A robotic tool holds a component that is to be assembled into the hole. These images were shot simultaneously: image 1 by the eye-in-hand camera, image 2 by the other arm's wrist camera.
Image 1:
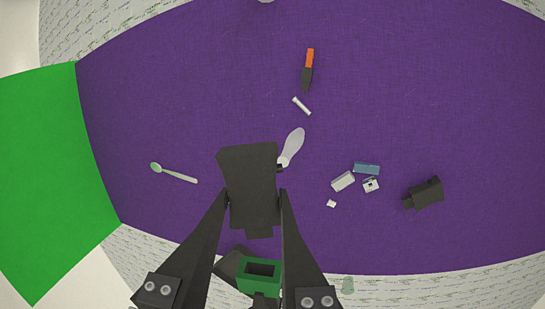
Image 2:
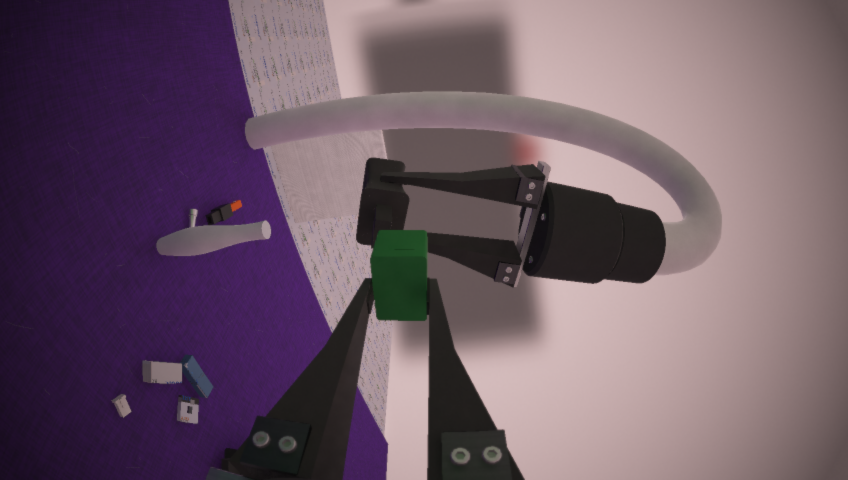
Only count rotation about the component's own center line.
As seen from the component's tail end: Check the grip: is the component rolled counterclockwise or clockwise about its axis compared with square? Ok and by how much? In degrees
Counterclockwise, 3.4°

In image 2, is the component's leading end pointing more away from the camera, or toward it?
Toward

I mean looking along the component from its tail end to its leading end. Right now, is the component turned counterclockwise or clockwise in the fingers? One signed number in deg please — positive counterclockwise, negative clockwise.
3.4
